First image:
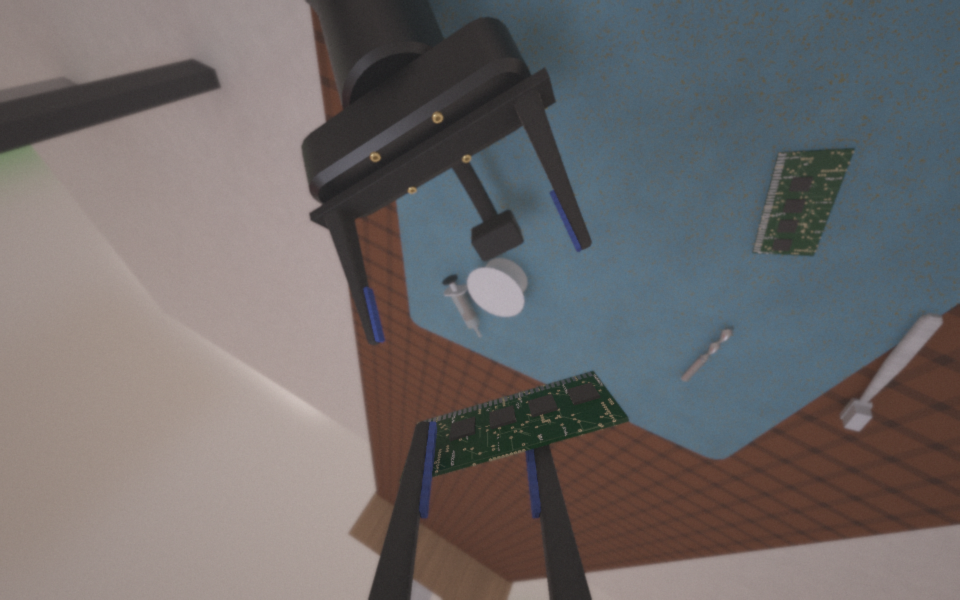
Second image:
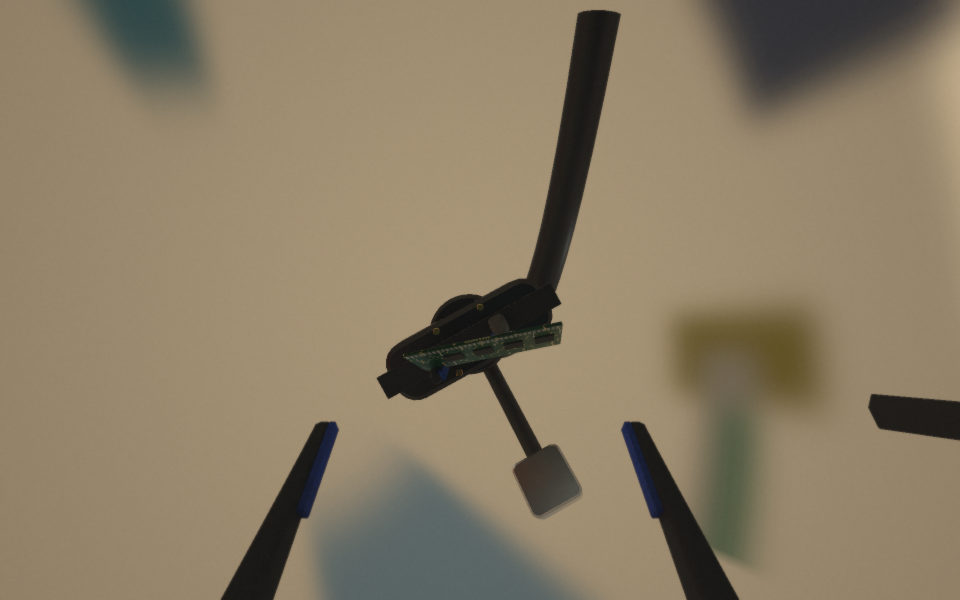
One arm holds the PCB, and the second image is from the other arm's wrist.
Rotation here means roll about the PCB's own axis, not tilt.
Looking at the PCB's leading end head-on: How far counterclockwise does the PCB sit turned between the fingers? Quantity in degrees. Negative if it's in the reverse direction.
-18
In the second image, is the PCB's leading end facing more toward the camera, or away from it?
toward
